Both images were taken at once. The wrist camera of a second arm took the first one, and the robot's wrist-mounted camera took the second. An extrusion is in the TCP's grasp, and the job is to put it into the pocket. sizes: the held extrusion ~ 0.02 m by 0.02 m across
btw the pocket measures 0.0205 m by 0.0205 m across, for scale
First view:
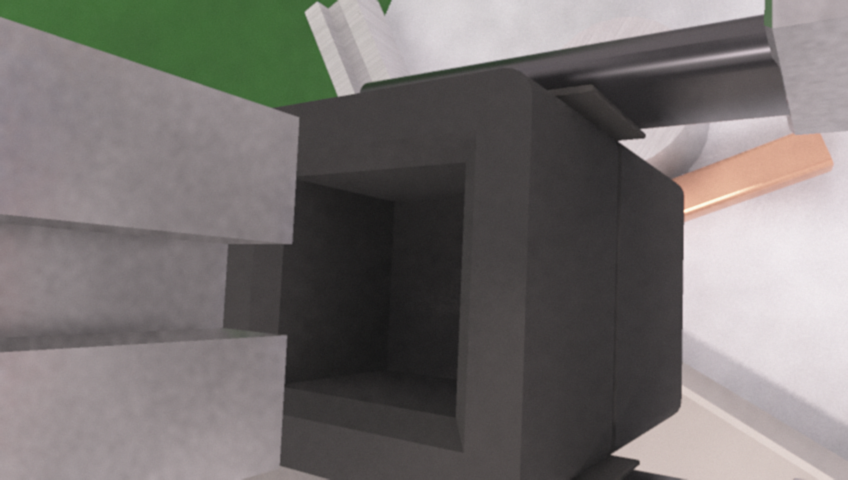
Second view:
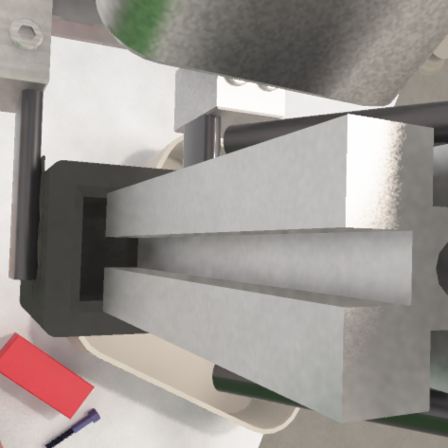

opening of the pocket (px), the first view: (347, 283)
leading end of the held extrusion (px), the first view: (181, 283)
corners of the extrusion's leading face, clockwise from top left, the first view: (109, 147), (299, 117), (279, 468), (88, 414)
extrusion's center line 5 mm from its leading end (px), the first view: (108, 281)
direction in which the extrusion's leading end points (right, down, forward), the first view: [0.56, 0.08, 0.83]
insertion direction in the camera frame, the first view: [0.56, 0.09, 0.83]
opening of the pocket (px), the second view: (136, 249)
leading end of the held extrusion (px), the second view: (162, 253)
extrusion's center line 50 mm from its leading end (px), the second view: (306, 260)
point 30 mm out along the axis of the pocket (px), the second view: (185, 251)
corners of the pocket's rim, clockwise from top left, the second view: (85, 195), (186, 202), (183, 300), (81, 302)
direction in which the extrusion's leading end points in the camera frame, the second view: [-0.48, 0.02, 0.88]
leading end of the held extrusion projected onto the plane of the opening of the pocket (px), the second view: (138, 252)
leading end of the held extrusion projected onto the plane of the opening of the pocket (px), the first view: (343, 288)
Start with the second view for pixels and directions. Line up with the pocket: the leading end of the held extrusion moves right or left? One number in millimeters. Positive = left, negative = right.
0.5
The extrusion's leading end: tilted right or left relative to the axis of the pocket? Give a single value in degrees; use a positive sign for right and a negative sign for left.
0
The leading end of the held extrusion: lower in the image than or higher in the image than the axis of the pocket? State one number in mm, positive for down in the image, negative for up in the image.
0.4
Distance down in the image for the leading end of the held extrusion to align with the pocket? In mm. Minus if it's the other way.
-0.4
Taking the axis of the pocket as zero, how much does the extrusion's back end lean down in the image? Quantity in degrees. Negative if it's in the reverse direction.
0
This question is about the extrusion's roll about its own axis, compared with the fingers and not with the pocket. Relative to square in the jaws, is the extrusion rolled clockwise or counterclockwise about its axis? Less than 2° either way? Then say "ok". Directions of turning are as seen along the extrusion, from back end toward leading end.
ok
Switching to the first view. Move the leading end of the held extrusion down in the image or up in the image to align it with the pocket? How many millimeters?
up, 0.5 mm
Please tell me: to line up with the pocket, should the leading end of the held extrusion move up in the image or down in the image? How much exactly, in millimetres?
up, 0.5 mm
